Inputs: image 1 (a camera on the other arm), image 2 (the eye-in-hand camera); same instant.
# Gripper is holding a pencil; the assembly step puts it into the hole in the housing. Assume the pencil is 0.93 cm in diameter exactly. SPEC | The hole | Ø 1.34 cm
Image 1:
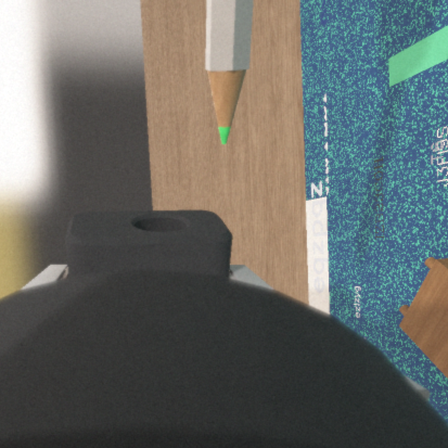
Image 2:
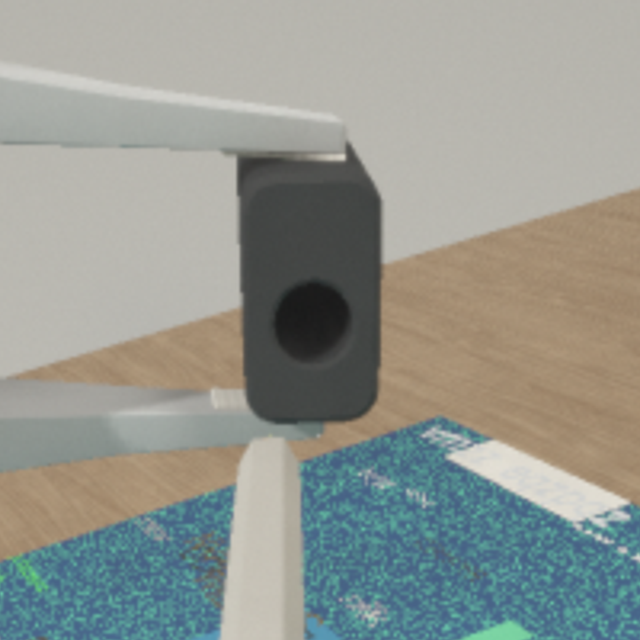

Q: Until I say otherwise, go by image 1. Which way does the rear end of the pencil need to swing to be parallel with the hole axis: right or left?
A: Right
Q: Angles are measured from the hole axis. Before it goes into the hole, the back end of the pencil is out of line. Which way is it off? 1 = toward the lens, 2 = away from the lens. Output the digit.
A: 1
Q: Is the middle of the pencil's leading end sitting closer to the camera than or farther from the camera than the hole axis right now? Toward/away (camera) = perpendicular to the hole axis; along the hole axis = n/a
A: Closer
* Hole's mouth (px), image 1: (160, 222)
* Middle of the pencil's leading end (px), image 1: (224, 143)
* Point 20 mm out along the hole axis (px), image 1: (162, 140)
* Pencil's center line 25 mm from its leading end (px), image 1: (229, 12)
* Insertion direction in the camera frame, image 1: [-0.01, 0.90, 0.45]
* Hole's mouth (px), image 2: (313, 325)
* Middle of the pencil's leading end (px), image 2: (270, 439)
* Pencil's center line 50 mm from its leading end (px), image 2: (266, 539)
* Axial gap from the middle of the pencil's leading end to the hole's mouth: 20 mm
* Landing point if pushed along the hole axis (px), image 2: (266, 403)
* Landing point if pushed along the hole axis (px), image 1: (217, 231)
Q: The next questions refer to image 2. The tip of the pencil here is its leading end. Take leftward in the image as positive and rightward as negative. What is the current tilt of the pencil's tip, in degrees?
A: -2°
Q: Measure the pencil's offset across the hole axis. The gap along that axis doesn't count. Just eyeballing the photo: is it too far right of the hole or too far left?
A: It's too far left.
